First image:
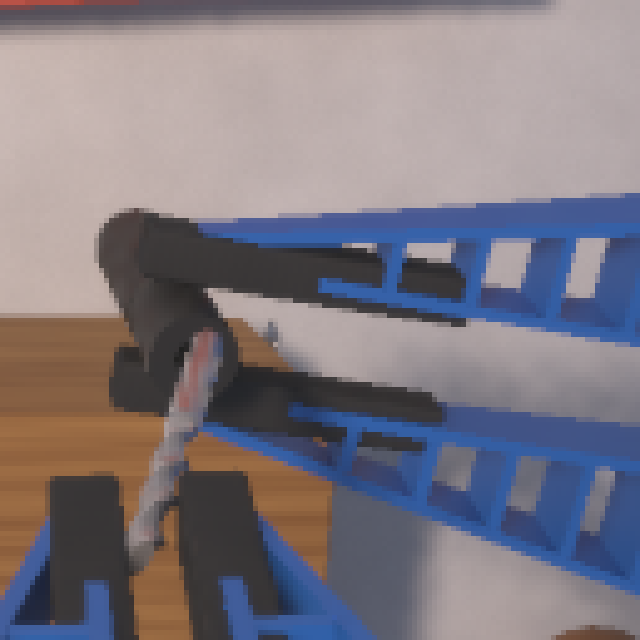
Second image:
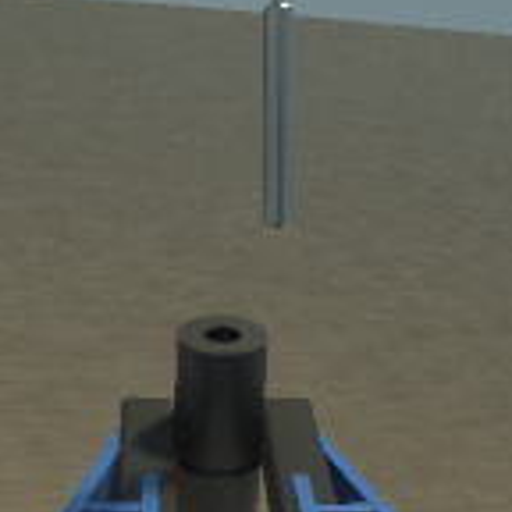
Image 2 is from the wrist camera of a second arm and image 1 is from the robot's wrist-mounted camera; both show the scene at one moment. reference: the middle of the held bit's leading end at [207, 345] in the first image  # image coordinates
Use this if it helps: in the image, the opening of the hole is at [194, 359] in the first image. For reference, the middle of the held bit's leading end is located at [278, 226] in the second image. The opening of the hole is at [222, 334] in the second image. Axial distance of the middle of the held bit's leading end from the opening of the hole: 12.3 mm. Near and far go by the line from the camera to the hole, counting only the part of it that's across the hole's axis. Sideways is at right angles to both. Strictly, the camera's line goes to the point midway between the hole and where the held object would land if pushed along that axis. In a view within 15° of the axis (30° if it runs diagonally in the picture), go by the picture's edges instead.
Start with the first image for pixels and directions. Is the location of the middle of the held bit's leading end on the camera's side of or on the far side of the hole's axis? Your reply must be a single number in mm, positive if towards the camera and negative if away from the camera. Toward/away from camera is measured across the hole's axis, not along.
5.9

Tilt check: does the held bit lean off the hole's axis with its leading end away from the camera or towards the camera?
away

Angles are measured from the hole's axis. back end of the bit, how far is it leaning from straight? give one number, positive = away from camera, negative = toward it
-10°

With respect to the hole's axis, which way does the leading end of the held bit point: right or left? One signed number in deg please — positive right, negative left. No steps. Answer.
14

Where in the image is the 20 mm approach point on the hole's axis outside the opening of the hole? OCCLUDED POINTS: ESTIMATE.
[230, 427]

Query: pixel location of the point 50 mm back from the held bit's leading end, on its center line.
[148, 535]

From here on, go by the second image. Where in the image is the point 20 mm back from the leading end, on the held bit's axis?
[278, 45]

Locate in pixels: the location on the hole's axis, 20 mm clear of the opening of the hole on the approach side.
[229, 165]

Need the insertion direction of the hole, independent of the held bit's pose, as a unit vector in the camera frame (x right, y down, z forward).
[-0.02, 0.96, 0.27]

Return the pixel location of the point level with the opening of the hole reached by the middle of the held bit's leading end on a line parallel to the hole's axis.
[273, 326]

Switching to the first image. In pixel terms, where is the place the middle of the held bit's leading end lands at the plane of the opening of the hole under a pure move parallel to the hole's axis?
[186, 307]
